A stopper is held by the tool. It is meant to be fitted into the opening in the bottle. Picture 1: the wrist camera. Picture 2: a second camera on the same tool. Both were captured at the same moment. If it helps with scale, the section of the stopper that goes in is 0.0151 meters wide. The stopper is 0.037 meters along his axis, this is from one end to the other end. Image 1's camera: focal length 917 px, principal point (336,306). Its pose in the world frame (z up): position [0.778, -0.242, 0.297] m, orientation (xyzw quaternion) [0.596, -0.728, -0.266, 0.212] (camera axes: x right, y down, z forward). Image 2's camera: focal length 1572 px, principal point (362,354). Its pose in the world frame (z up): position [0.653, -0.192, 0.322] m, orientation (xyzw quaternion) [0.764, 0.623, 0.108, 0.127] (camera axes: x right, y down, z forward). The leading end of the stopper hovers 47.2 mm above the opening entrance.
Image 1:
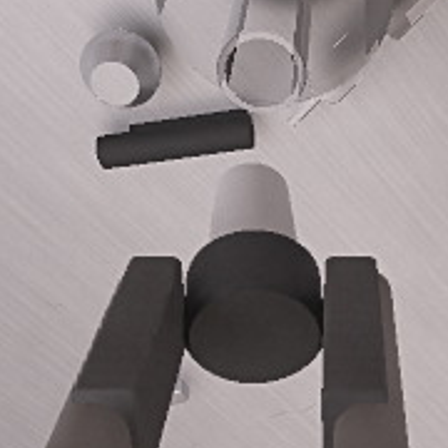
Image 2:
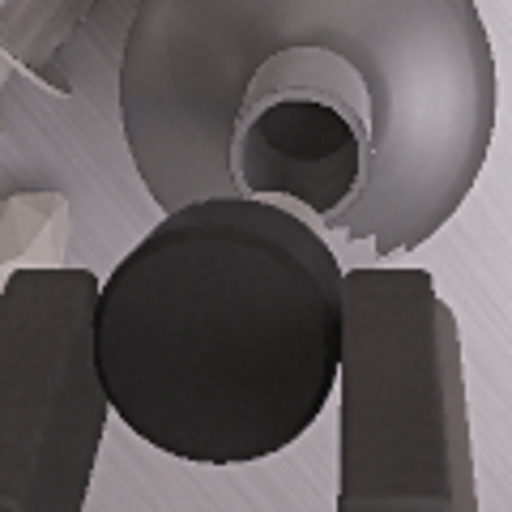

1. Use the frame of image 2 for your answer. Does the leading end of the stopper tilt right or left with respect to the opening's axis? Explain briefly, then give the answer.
Leading end at (271,251)
30 mm back along its center line: (225,328)
If it were straight, that would be at (255,342)
The difference has a component of 29.5 px left
At about 11.36 px/mm, that's 29.5 / 11.36 = 2.6 mm
Its rear end leans asin(2.6 / 30) = 5° that way, so its leading end points right
So: right

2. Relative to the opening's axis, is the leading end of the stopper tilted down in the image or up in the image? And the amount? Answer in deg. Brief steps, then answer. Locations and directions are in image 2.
Leading end at (271,251)
30 mm back along its center line: (225,328)
If it were straight, that would be at (255,342)
The difference has a component of 14.0 px up in the image
At about 10.77 px/mm, that's 14.0 / 10.77 = 1.3 mm
Its rear end leans asin(1.3 / 30) = 2° that way, so its leading end points down in the image
So: 2° down

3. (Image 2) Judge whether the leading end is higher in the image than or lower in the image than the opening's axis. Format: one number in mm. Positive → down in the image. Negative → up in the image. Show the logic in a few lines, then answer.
Leading end at (271,251), opening at (299,158)
Gap along the axis ≈ 47.2 mm
Pushed straight in, it lands at (288,157)
Its miss has a component of 1.0 px up in the image
Scale that way ≈ 7.32 px/mm
Offset = 1.0 / 7.32 = 0.1 mm
So: -0.1

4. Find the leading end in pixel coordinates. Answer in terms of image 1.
(252,193)

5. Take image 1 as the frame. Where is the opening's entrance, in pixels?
(261,73)

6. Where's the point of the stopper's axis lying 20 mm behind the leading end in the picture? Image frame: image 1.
(253,265)

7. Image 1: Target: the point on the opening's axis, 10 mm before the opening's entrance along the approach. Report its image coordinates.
(258,95)

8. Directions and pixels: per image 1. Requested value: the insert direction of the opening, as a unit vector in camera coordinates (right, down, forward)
[0.01, -0.64, 0.77]

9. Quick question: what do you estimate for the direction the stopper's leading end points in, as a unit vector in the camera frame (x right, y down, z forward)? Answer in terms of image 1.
[-0.08, -0.67, 0.74]

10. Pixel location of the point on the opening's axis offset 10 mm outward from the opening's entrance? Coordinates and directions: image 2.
(297,175)

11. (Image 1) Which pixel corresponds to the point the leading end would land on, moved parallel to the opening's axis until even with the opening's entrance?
(269,74)

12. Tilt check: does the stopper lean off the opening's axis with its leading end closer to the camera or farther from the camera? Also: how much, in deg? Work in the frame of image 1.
2° closer
